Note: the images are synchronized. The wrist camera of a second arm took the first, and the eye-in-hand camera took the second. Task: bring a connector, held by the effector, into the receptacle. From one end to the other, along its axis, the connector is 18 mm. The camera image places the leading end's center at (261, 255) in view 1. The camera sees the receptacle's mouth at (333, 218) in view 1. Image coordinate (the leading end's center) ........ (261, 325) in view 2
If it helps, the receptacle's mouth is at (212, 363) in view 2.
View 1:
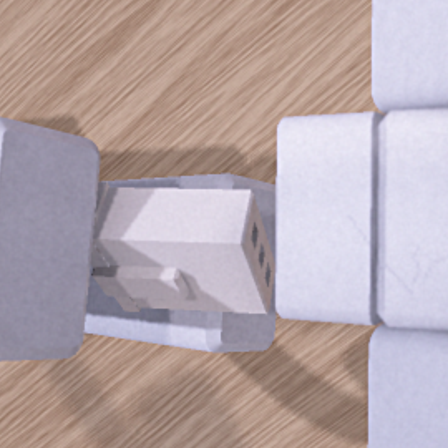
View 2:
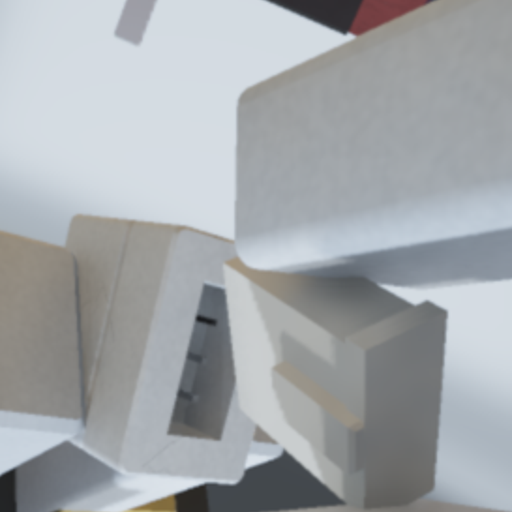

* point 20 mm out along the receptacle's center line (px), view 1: (166, 216)
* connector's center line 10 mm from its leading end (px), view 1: (176, 252)
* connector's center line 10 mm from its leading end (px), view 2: (331, 375)
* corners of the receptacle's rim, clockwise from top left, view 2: (204, 280), (258, 294), (220, 441), (166, 434)
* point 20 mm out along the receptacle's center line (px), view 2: (352, 411)
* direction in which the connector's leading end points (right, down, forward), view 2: [-0.47, -0.48, 0.74]
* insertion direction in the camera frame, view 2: [-0.54, -0.24, 0.81]
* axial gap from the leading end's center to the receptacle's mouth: 11 mm
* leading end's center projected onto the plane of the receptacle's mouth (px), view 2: (192, 307)
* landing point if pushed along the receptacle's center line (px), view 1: (351, 258)
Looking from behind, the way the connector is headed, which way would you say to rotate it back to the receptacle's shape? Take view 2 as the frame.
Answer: Clockwise.
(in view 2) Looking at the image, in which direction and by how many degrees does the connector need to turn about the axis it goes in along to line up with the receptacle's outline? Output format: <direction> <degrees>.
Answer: clockwise 34.4
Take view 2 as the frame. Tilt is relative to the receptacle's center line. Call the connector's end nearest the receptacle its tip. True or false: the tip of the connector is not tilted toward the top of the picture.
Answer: False
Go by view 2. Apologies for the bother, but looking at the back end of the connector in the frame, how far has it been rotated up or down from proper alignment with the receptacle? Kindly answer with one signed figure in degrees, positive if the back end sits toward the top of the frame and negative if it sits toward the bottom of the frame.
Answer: -14.8°
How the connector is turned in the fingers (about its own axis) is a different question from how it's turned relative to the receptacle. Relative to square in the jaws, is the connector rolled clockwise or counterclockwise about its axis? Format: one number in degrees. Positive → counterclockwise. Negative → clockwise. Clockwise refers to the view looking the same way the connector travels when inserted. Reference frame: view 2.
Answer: 27.3
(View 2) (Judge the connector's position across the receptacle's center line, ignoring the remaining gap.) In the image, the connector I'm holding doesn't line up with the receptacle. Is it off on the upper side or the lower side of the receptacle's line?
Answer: upper
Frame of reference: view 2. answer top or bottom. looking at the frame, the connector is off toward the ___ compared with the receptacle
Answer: top
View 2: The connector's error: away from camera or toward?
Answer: Toward the camera.
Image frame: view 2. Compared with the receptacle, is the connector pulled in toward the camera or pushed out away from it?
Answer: Pulled in
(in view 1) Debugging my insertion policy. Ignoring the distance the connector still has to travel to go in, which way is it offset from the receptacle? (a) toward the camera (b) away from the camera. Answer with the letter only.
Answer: b
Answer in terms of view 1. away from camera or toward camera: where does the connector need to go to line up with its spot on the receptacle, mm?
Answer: toward camera, 5 mm
